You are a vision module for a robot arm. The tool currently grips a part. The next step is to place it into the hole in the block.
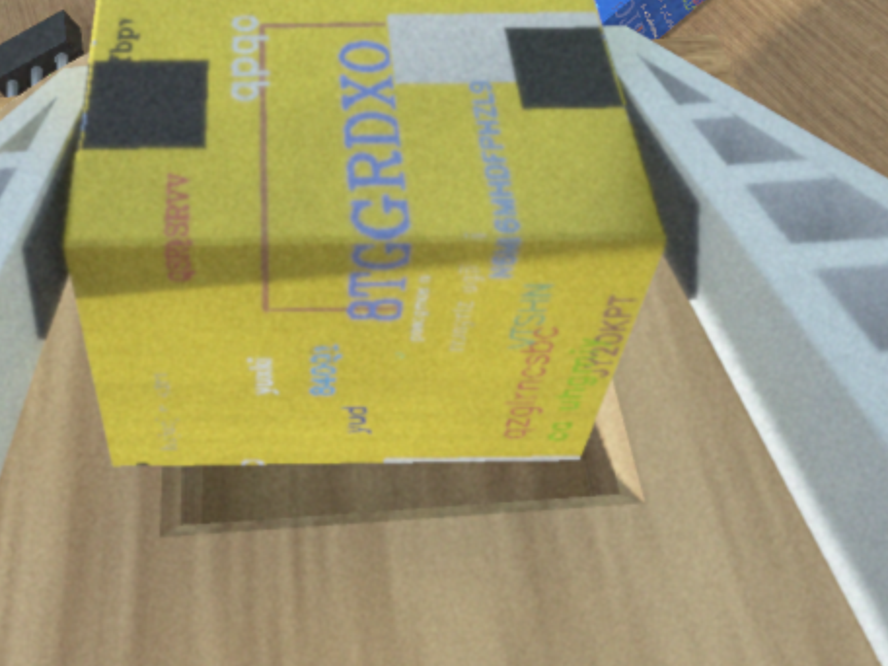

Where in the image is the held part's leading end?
(333, 264)
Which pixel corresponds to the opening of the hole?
(375, 306)
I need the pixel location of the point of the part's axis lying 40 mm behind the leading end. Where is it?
(347, 27)
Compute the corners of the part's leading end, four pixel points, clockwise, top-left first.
(143, 112), (504, 107), (578, 461), (113, 467)
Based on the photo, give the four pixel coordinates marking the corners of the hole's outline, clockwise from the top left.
(185, 167), (534, 137), (622, 486), (177, 518)
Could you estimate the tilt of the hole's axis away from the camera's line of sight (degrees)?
31°
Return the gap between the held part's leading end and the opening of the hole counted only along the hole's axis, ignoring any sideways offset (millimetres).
16.1 mm
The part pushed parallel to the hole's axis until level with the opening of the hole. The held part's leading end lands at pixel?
(340, 335)
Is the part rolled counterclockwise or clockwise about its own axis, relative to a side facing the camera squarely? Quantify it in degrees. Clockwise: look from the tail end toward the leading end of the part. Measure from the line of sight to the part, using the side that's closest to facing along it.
counterclockwise, 6°
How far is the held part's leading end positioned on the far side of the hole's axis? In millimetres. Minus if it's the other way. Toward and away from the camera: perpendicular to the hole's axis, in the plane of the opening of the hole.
-3.8
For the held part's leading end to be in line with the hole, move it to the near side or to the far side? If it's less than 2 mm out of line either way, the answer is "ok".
far side
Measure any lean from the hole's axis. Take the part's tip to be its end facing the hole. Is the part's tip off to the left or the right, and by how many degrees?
The left, 5°
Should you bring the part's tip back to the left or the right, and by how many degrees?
The right, 5°
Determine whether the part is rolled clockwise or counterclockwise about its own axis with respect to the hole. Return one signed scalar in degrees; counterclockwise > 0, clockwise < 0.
-1
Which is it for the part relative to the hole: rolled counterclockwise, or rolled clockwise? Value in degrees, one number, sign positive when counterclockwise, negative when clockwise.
-1
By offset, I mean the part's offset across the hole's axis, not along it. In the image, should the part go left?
No
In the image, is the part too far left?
Yes
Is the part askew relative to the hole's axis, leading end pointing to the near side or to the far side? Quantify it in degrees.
0°
